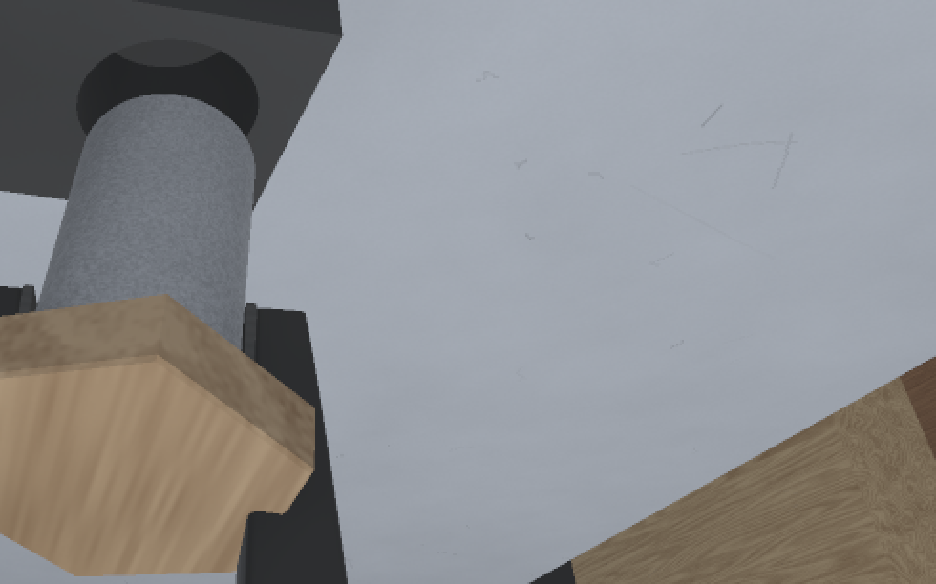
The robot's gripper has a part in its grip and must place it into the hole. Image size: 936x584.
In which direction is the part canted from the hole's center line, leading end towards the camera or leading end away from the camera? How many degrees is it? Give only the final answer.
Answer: Away, 13°
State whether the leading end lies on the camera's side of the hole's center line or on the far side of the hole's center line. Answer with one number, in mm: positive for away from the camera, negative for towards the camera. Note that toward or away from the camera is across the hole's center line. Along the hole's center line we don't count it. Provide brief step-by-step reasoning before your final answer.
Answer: Leading end at (168, 163), hole at (167, 110)
Gap along the axis ≈ 8.4 mm
Pushed straight in, it lands at (168, 124)
Its miss has a component of 14.5 px away from the camera
Scale that way ≈ 4.26 px/mm
Offset = 14.5 / 4.26 = 3.4 mm
Answer: 3.4
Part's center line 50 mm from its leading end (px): (125, 396)
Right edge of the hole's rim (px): (258, 108)
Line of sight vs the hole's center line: 46°
